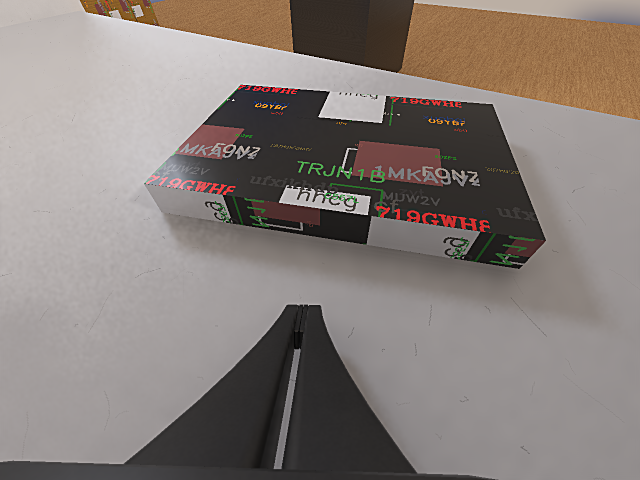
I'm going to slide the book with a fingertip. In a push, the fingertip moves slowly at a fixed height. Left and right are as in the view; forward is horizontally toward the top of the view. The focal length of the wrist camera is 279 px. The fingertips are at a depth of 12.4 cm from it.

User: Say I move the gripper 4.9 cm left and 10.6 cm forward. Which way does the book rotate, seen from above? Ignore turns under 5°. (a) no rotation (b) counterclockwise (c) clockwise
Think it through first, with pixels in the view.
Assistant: The push goes from [303, 312] to [238, 169].
In the view, it goes mostly up.
The center of mass is at [344, 152].
The push's line passes left of the center of mass.
Pushing up, left of the center of mass, turns it clockwise.
Answer: c

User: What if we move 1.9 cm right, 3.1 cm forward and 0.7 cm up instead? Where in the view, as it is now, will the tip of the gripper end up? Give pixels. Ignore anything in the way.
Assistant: [343, 247]

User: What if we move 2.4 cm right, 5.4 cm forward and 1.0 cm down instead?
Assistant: [348, 235]

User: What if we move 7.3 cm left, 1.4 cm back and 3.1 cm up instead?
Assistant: [76, 311]
